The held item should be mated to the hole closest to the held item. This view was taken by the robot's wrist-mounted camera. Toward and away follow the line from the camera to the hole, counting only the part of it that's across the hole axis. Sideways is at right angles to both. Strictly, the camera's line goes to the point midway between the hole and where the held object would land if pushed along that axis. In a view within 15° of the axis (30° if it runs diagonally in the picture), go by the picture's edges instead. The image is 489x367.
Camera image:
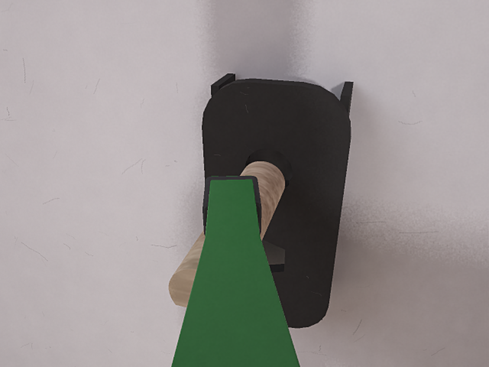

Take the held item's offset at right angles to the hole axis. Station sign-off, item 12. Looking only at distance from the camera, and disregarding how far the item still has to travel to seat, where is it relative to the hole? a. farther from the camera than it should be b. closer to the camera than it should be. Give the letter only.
a
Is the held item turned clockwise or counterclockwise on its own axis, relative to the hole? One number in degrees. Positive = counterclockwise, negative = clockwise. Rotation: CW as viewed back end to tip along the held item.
0
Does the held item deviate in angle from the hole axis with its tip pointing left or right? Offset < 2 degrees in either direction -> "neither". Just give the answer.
neither
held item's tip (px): [263, 181]
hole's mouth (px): [268, 171]
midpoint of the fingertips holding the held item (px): [232, 225]
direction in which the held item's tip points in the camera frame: [0.29, -0.46, 0.84]
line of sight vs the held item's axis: 31 degrees
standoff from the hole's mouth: 0.7 cm
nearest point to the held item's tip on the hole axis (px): [263, 179]
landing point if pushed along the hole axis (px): [267, 173]
